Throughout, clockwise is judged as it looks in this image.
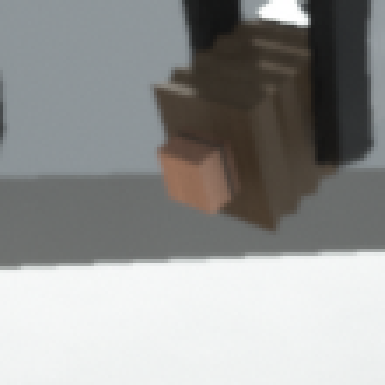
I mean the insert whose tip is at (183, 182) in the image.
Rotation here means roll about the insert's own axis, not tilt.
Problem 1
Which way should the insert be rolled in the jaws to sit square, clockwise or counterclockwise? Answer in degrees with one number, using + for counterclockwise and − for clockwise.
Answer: 9
